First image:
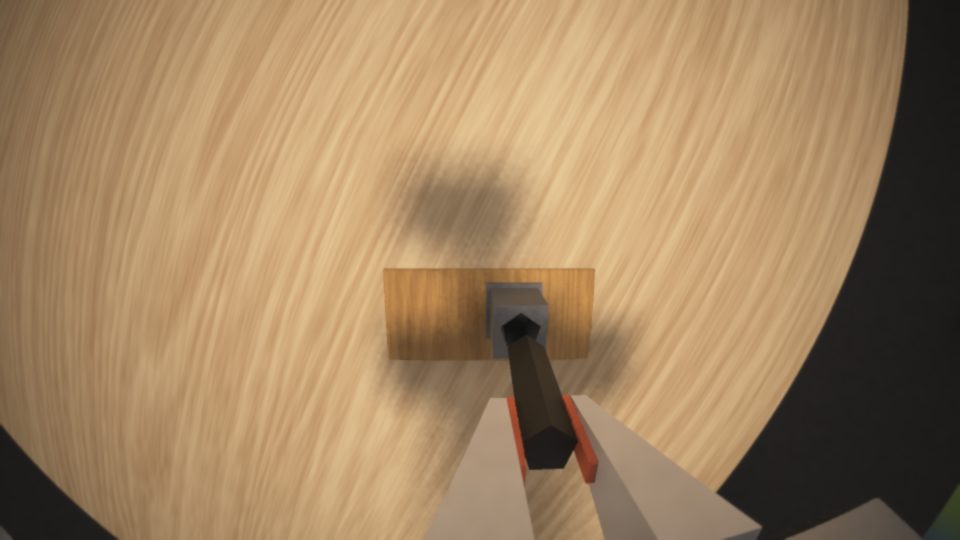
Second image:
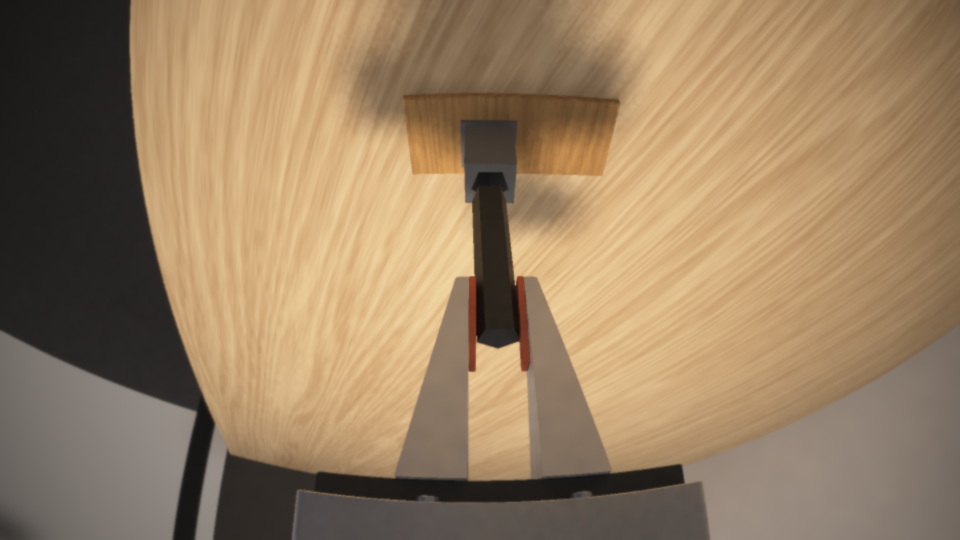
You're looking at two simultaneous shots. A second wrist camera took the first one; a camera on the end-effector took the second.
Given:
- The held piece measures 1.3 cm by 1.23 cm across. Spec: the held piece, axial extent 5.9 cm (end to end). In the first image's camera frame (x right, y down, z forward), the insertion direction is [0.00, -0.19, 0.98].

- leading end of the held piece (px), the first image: (525, 352)
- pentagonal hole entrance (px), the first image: (520, 332)
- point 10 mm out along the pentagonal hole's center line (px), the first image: (523, 342)
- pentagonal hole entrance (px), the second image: (490, 184)
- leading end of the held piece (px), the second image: (489, 197)
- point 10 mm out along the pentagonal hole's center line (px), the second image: (490, 201)
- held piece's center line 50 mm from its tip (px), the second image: (497, 312)
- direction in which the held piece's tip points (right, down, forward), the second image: [-0.03, -0.80, 0.60]
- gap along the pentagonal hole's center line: 11.2 mm
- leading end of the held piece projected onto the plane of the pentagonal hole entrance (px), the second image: (488, 178)
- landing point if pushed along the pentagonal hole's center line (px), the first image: (522, 341)
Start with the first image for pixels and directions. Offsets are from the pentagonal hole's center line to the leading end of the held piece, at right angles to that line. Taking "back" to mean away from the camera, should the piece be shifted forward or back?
forward
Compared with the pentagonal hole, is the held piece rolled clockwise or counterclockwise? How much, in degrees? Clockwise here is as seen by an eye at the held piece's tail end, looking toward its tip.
0°
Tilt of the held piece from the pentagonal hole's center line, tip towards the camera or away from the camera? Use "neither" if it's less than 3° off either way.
neither
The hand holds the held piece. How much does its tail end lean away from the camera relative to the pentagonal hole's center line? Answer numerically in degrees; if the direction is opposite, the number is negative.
-1
